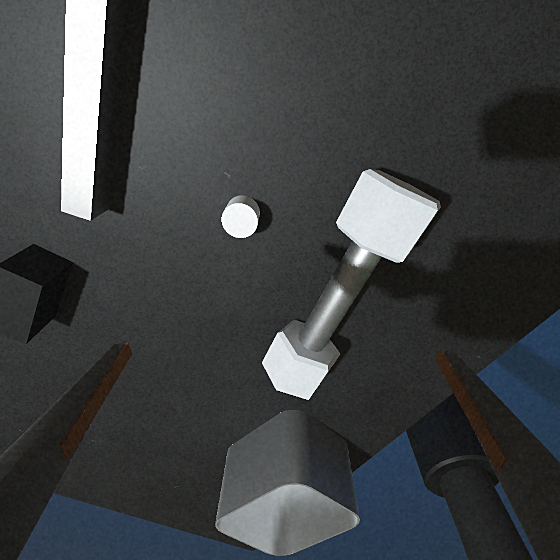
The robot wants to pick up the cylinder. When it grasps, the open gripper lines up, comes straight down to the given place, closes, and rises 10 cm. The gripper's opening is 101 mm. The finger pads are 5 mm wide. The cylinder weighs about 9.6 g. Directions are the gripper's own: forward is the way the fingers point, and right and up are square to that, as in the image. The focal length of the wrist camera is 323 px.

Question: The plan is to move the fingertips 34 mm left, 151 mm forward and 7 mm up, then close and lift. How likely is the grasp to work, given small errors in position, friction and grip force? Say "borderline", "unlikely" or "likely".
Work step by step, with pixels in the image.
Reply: Open fingertips: (169, 199) and (308, 201)
Their height above the table: 9 mm
Way in: clear.
The fingers overlap it by 11 mm from their tips.
They only catch its edge, so the first finger pushes it aside.
Answer: unlikely
